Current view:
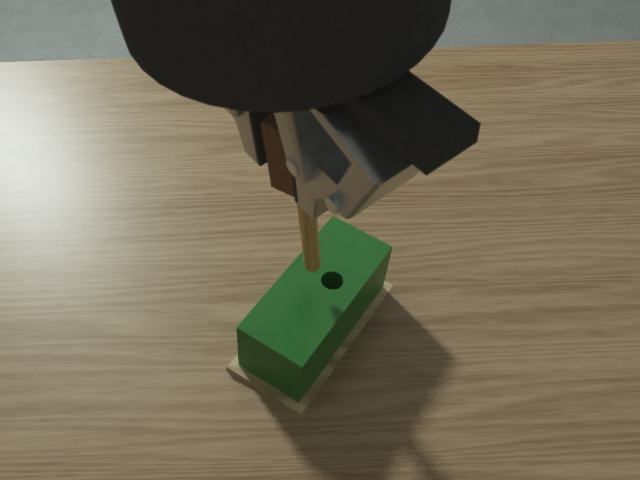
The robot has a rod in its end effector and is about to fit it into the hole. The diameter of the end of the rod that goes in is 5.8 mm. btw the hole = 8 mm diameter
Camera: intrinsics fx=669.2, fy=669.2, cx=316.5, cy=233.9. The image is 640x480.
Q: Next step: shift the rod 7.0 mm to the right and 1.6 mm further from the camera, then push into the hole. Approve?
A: Not yet. Tilt the rod's back end 6° to the right and 4° further from the camera, pivoting on its tip. Then make that move, and slide it straight in.

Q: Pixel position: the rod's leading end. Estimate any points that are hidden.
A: [313, 269]

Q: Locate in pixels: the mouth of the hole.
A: [332, 280]

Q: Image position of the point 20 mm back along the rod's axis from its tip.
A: [309, 235]

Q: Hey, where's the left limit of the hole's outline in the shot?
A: [321, 279]

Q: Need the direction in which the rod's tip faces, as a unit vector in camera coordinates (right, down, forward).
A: [0.05, 0.59, 0.80]

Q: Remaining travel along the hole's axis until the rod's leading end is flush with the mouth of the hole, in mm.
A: 7.1 mm

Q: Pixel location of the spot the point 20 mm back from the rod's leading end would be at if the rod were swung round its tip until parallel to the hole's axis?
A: [316, 232]

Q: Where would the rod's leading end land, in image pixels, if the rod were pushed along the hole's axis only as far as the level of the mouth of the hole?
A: [312, 281]

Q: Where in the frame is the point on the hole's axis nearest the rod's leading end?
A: [333, 268]
